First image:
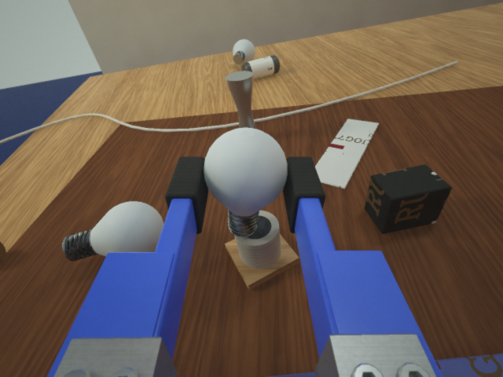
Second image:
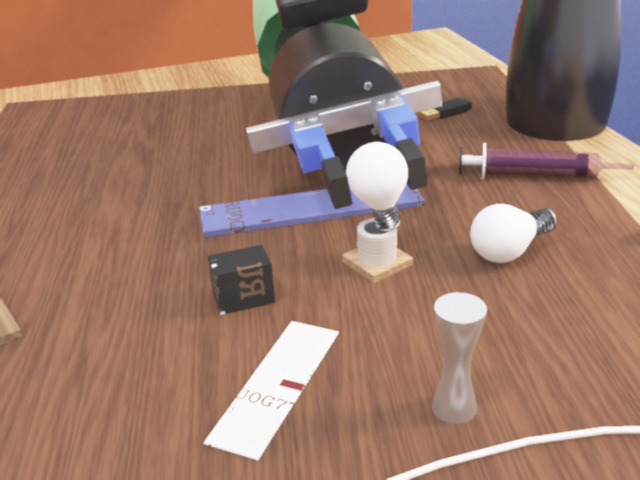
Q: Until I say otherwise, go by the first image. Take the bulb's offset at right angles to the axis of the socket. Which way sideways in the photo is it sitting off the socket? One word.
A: left
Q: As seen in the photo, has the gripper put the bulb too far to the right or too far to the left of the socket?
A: It has put it too far to the left.
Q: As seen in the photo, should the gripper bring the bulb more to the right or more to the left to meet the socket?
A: It should bring it more to the right.
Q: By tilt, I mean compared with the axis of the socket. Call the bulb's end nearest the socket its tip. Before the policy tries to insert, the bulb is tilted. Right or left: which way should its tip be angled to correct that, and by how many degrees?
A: Right, 11 degrees
